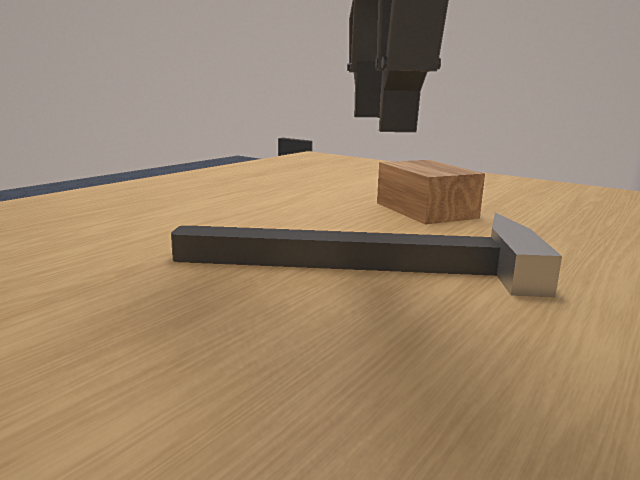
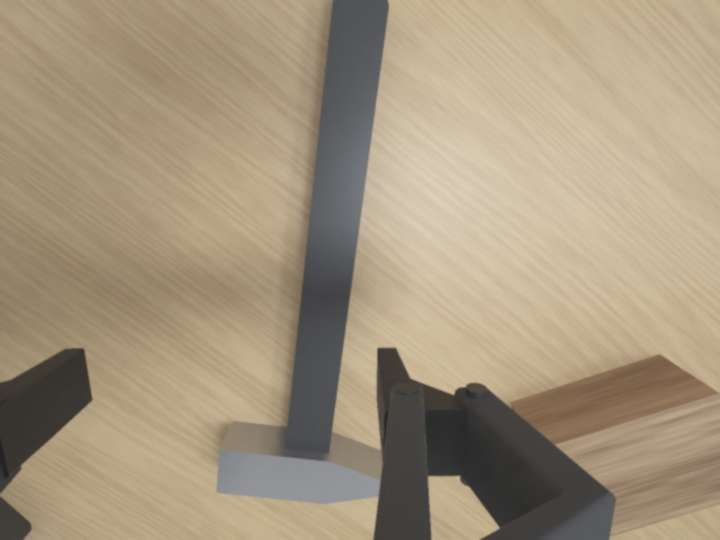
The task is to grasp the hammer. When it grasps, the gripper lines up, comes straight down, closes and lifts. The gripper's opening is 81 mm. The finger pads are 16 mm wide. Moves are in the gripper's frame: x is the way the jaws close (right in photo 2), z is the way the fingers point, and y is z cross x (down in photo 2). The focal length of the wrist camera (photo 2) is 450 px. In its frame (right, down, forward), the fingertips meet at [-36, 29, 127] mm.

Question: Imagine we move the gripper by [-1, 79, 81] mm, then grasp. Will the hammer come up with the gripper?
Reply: No.

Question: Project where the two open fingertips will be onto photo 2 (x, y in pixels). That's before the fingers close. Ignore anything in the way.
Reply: [202, 442] and [364, 441]

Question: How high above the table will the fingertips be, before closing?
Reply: 6 mm
